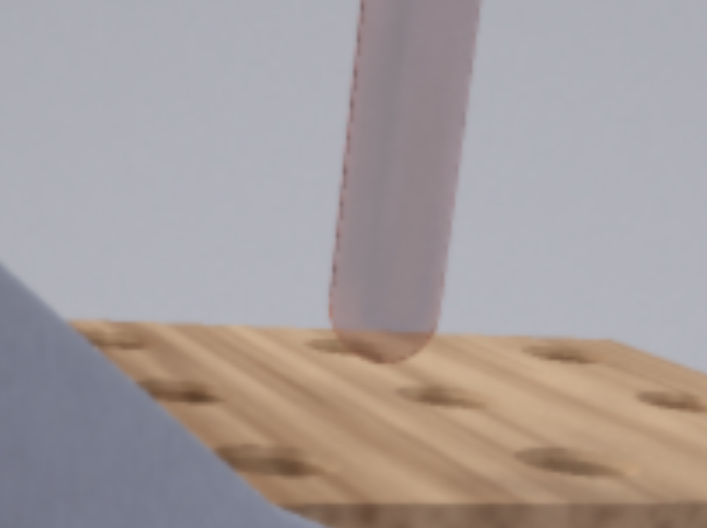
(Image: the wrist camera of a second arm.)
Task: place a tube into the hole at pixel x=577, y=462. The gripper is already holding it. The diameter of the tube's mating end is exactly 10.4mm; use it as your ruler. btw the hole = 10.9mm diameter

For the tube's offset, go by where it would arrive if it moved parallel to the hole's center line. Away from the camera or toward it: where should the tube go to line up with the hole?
Away from it
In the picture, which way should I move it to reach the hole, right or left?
right
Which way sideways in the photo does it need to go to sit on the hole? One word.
right
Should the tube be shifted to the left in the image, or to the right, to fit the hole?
It should be shifted to the right.
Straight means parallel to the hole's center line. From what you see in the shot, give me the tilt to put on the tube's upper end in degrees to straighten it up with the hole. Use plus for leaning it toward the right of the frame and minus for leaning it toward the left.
-1.8°
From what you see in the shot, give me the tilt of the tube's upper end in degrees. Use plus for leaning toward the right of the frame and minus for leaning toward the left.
1.8°
